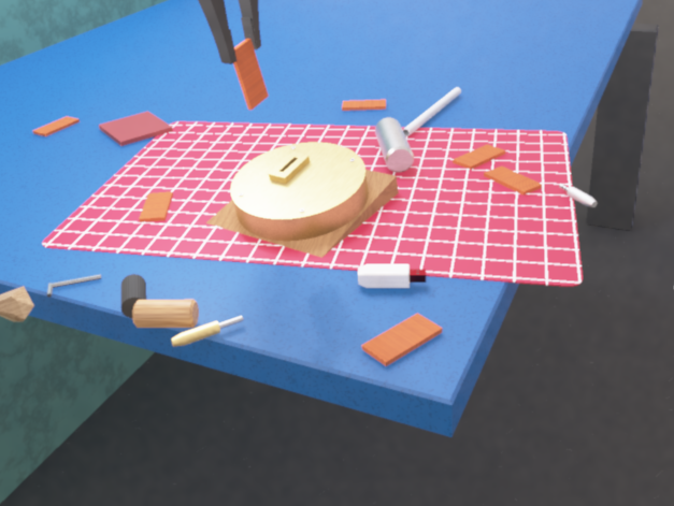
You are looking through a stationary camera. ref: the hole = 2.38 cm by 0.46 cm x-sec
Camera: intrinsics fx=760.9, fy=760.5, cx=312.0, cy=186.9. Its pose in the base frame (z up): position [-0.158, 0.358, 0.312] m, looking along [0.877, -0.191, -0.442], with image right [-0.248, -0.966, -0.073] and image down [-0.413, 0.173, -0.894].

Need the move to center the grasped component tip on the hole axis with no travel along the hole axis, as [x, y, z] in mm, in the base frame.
[18.3, -15.6, 3.7]
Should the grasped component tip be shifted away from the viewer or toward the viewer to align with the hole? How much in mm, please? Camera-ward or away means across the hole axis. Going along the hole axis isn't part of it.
Away, 20 mm
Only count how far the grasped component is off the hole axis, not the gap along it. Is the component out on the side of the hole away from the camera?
No
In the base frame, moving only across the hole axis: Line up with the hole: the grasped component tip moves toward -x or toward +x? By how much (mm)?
+x, 18 mm
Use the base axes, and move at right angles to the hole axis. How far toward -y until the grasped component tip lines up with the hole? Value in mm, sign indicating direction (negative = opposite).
+16
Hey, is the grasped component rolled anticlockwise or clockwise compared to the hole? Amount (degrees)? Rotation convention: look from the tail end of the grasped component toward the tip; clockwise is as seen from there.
0 deg
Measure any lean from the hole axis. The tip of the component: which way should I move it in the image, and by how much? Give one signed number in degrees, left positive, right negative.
5°
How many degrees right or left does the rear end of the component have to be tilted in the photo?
5° right.
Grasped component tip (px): (258, 103)
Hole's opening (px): (288, 164)
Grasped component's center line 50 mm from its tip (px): (240, 45)
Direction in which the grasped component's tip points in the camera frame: [0.25, 0.82, 0.51]
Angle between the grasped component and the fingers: 6 deg
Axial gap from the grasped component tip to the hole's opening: 74 mm
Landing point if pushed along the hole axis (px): (275, 179)
